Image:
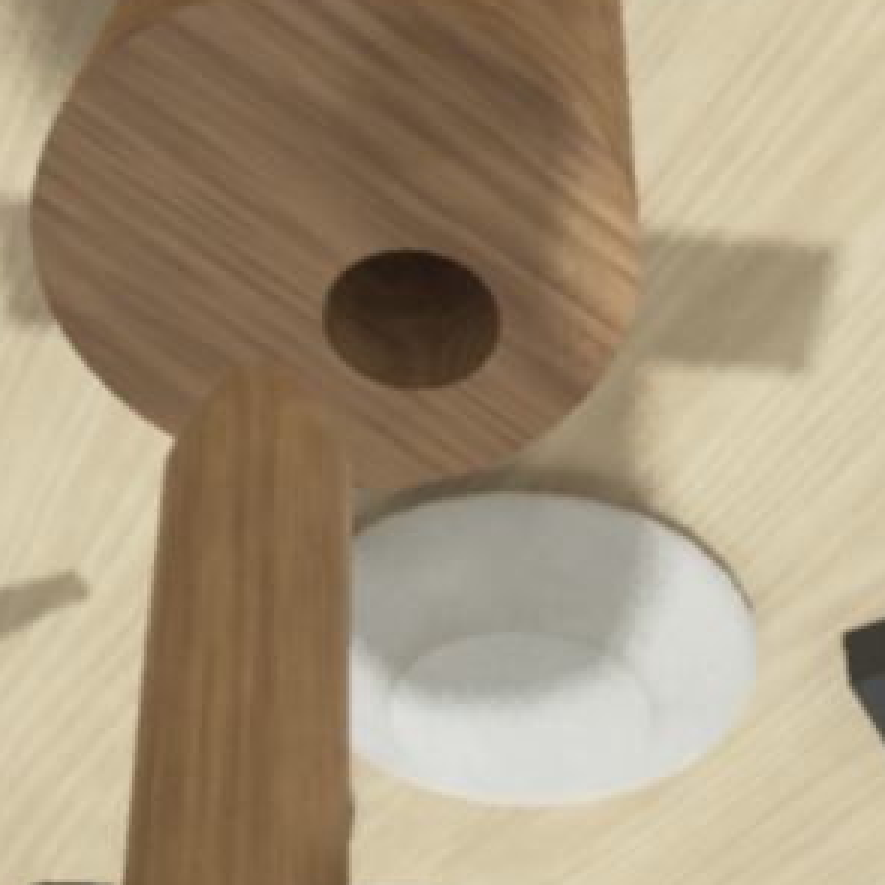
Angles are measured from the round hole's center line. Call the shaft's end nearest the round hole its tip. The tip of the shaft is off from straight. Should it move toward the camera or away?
away

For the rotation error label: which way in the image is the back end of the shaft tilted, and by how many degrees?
Right, 7°

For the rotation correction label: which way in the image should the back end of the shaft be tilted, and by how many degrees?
Left, 7°

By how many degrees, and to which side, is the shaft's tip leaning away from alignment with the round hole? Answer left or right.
7 degrees, left

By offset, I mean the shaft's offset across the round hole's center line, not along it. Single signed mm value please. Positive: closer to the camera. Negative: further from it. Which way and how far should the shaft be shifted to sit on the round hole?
-9.0

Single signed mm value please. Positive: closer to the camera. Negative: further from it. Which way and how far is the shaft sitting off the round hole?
9.0

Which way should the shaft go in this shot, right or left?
It should go right.
